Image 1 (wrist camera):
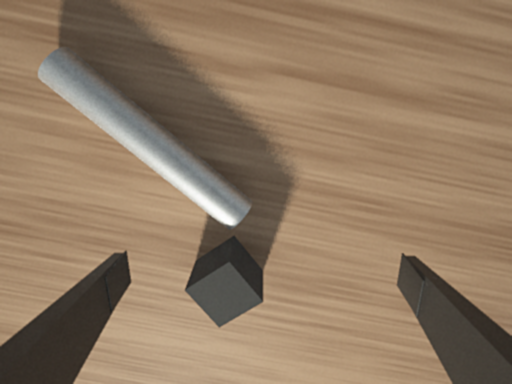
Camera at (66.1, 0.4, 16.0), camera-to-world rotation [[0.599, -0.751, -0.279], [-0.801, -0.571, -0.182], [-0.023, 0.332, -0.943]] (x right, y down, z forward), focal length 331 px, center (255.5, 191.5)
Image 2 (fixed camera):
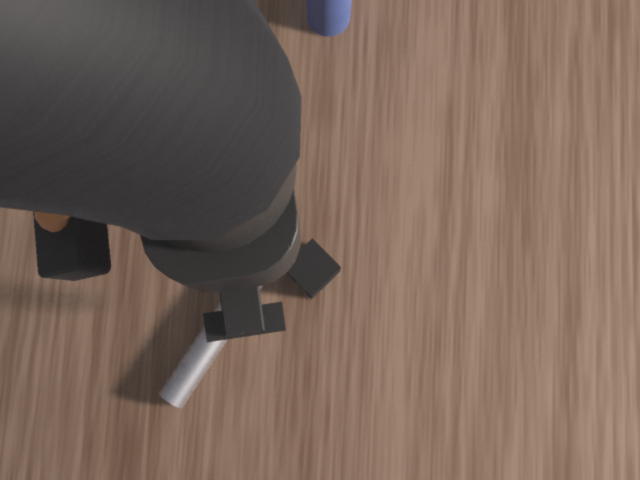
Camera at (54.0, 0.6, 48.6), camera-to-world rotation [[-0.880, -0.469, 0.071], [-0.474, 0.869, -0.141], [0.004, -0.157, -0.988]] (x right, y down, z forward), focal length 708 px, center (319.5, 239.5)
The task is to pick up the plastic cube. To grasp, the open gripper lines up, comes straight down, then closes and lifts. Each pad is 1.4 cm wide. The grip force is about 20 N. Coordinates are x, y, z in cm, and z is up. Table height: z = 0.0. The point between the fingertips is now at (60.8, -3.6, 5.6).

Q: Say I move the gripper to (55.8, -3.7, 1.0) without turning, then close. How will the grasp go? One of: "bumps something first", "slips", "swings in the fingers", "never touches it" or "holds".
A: holds

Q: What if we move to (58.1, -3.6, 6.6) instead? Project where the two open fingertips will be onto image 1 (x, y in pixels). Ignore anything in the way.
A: (81, 333) and (355, 337)

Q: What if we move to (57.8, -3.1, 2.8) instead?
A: (112, 272) and (321, 274)
